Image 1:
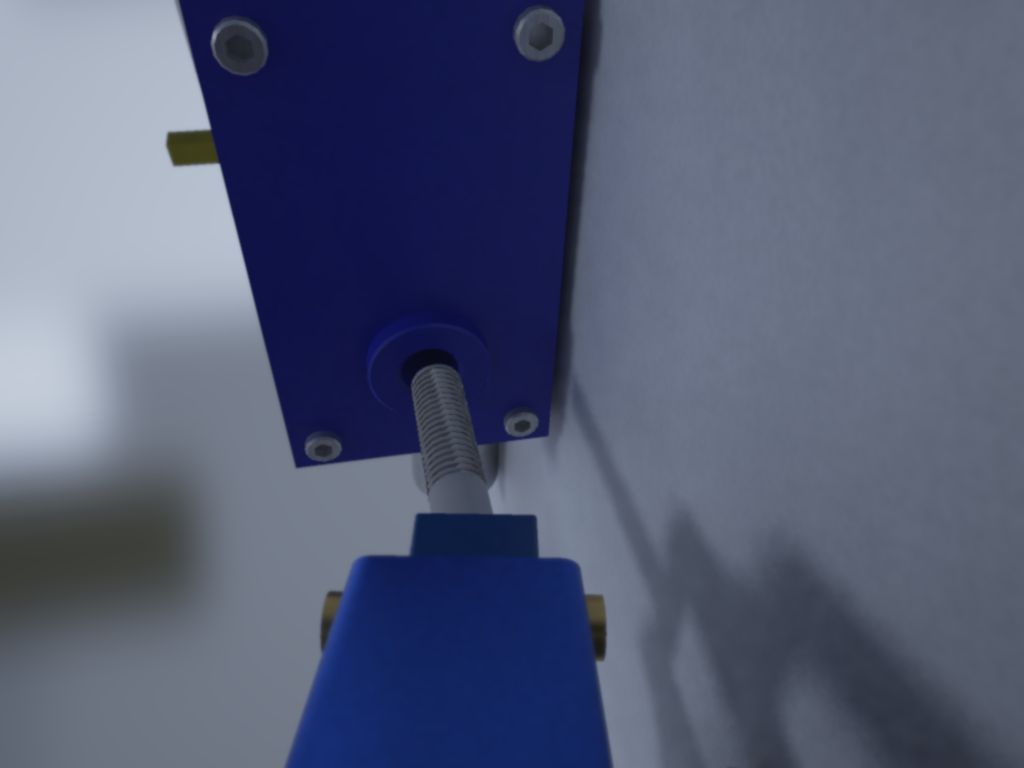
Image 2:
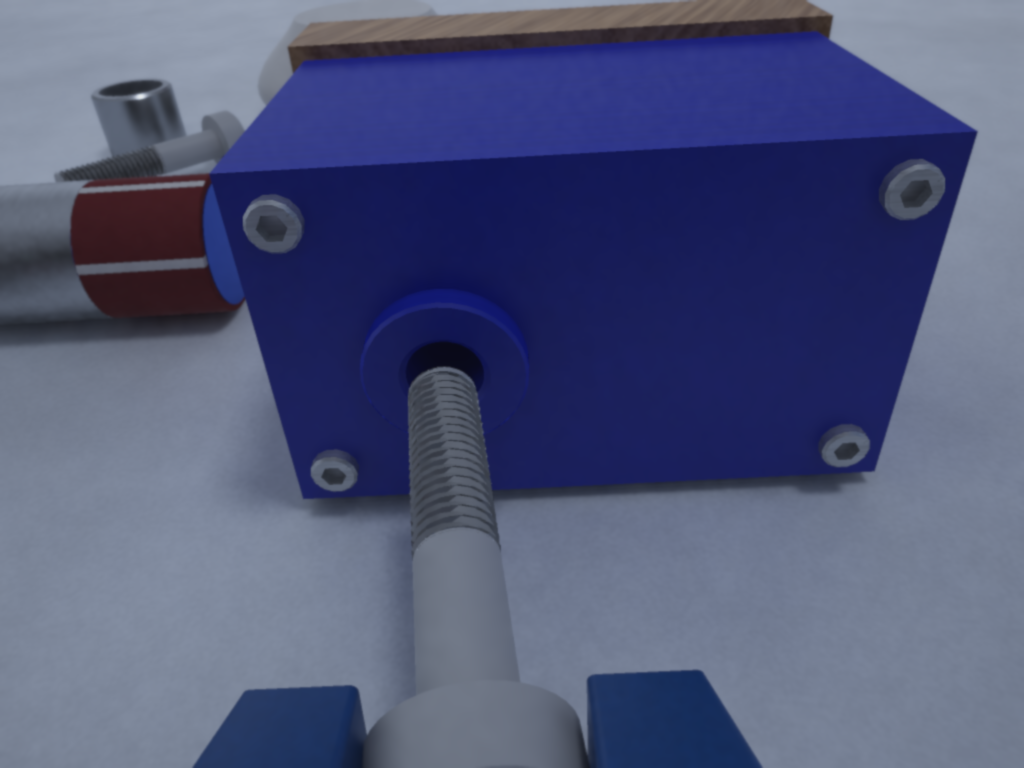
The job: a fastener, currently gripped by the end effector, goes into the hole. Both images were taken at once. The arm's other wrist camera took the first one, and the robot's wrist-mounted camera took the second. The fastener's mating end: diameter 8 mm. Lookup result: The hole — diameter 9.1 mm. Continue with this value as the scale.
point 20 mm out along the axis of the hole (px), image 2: (433, 500)
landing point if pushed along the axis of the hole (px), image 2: (443, 383)
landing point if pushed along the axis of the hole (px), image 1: (434, 374)
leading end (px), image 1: (436, 383)
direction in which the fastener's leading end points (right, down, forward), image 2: [-0.13, -0.57, 0.81]
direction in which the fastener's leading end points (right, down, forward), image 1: [-0.19, -0.58, 0.79]
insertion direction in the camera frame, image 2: [-0.02, -0.58, 0.81]
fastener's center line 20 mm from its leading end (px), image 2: (453, 520)
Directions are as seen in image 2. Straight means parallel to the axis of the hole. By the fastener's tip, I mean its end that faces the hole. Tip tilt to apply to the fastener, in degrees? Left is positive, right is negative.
-6°
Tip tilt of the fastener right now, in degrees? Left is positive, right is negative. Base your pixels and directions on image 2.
+6°
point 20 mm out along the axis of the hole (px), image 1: (447, 468)
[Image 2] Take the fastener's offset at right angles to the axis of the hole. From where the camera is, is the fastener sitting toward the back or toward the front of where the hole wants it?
back
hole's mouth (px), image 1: (430, 374)
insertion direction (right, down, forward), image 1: [-0.19, -0.67, 0.72]
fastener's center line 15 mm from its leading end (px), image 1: (448, 445)
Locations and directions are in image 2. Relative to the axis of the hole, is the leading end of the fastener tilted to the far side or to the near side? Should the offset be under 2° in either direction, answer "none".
none
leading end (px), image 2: (442, 394)
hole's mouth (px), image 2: (444, 378)
